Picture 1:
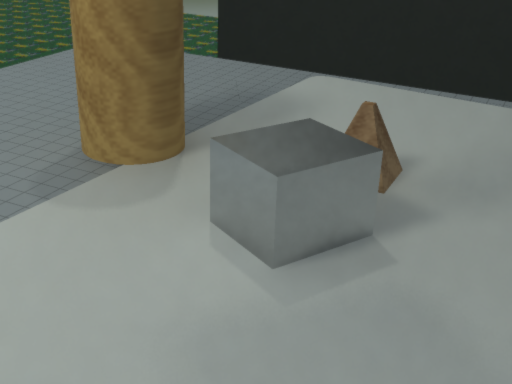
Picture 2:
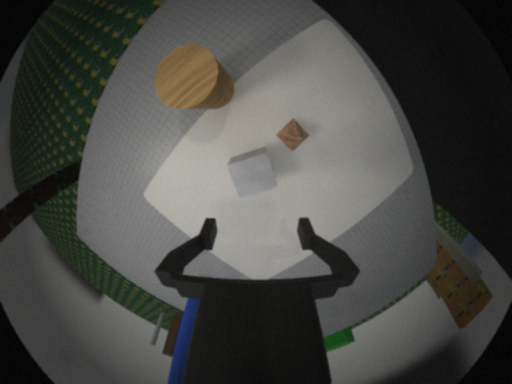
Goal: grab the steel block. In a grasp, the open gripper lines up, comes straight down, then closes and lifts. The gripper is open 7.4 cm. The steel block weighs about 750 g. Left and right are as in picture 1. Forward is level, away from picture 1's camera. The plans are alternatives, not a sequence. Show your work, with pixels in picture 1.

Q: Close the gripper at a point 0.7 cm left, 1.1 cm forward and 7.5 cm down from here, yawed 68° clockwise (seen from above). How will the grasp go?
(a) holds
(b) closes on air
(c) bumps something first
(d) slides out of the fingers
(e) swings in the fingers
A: Open fingertips: (249, 114) and (376, 168)
Their height above the table: 4.3 cm
Way in: clear.
Between the pads: nothing. They close 0.4 cm short of it.
Answer: b

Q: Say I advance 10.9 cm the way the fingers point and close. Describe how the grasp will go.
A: Open fingertips: (230, 237) and (400, 218)
Their height above the table: 0.8 cm
Way in: clear.
The fingers overlap it by 3.0 cm from their tips.
Width at the pads: 5.6 cm
Once gripped, the pads press on it about 10° from head-on.
Weight: about 750 g
Center of mass: (292, 187), 1.8 cm horizontally from the middle of where it's gripped
The pads can hold that.
Answer: It's held firmly, and lifts cleanly.

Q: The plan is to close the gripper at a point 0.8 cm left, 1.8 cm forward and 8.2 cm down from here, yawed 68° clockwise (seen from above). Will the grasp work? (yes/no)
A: Open fingertips: (245, 123) and (367, 178)
Their height above the table: 3.6 cm
Way in: clear.
The fingers overlap it by 0.3 cm from their tips.
Width at the pads: 4.7 cm
Once gripped, the pads press on it head-on.
Weight: about 750 g
Center of mass: (292, 187), 0.4 cm horizontally from the middle of where it's gripped
The pads can hold that.
Answer: yes

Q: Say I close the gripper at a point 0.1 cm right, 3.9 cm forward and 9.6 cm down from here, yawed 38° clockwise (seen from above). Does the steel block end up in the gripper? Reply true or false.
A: Open fingertips: (240, 148) and (397, 176)
Their height above the table: 2.2 cm
Way in: clear.
The fingers overlap it by 1.7 cm from their tips.
They meet a corner or a slope.
That's too steep for friction to hold.
Answer: false

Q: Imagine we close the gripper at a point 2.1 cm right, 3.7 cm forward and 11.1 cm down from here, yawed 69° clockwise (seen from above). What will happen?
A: Open fingertips: (302, 168) and (420, 225)
Their height above the table: 0.7 cm
Way in: clear.
Between the pads: nothing. They close 0.4 cm to the side of it.
Answer: The fingers miss it, and close on air.

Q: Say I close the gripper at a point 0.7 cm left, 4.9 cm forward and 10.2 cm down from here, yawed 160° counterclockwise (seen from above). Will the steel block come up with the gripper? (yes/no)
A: Open fingertips: (217, 161) and (374, 169)
Their height above the table: 1.6 cm
Way in: clear.
The fingers overlap it by 2.3 cm from their tips.
They meet a corner or a slope.
That's too steep for friction to hold.
Answer: no

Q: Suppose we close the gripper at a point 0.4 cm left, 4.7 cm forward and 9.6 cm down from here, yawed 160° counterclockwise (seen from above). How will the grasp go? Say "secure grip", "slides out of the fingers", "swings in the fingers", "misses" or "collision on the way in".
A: Open fingertips: (222, 151) and (382, 159)
Their height above the table: 2.1 cm
Way in: clear.
The fingers overlap it by 1.7 cm from their tips.
They meet a corner or a slope.
That's too steep for friction to hold.
Answer: slides out of the fingers
